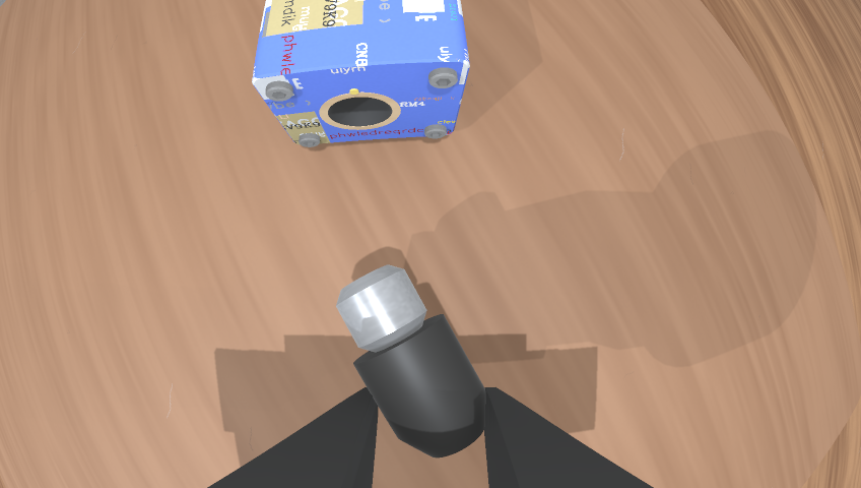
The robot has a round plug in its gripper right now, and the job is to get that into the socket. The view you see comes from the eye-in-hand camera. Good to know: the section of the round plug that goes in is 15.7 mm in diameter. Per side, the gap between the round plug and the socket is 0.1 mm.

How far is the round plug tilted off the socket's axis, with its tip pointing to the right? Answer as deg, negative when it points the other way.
-25
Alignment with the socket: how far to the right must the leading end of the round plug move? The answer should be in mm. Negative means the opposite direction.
0.0
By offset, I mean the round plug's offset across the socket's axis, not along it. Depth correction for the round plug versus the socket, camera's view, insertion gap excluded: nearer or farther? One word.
farther
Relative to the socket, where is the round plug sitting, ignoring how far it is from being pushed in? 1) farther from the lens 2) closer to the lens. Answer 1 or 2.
2
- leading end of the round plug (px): (364,277)
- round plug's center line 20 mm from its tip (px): (412,364)
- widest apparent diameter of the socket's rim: 64 px
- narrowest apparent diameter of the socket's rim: 29 px
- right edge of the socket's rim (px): (392,112)
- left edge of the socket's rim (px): (327,113)
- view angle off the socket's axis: 62°
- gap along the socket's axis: 40.6 mm
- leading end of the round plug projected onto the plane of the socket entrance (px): (360,96)
